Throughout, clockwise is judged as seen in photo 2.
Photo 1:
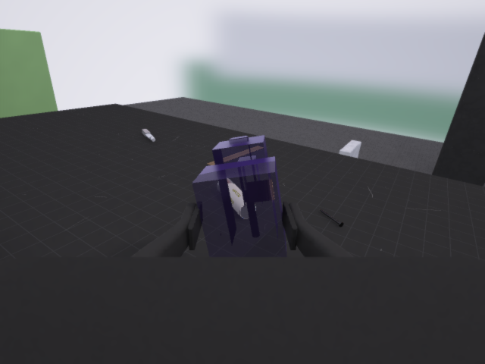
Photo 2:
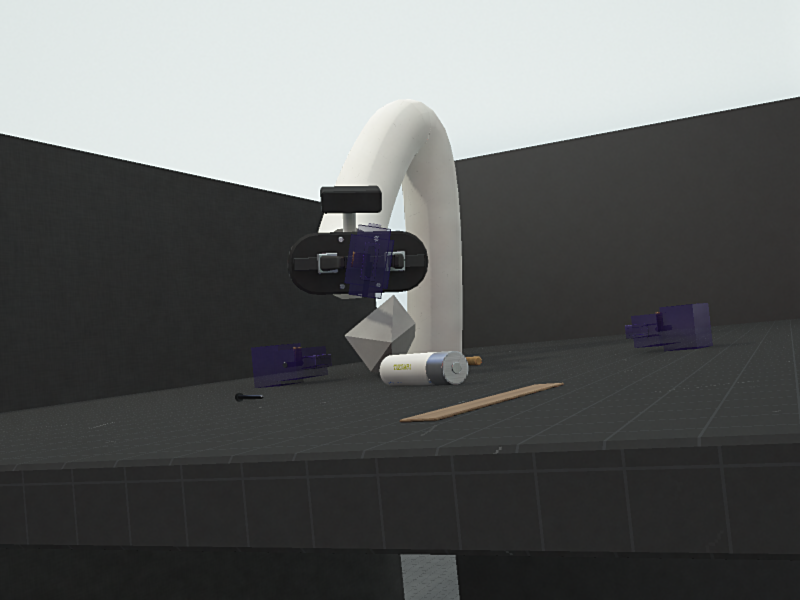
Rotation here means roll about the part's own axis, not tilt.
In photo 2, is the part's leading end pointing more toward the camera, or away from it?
Toward
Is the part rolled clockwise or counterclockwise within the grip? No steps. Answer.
Clockwise
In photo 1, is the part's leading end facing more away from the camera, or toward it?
Away
